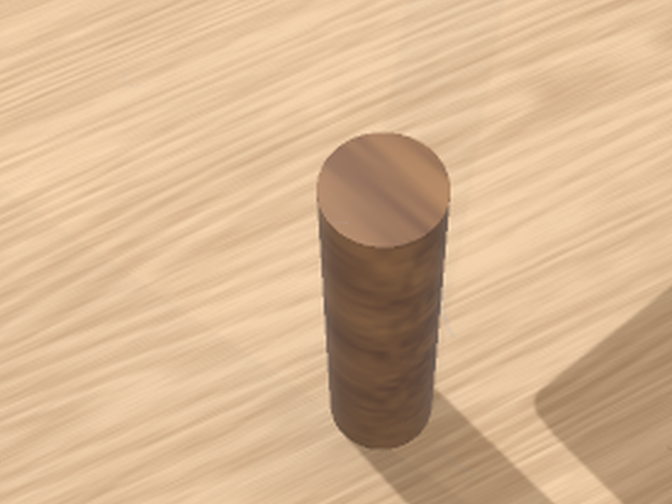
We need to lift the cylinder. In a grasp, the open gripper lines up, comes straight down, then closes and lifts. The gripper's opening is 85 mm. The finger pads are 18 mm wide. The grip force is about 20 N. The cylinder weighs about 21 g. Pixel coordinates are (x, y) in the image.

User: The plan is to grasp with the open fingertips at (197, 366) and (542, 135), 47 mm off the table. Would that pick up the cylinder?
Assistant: Yes.
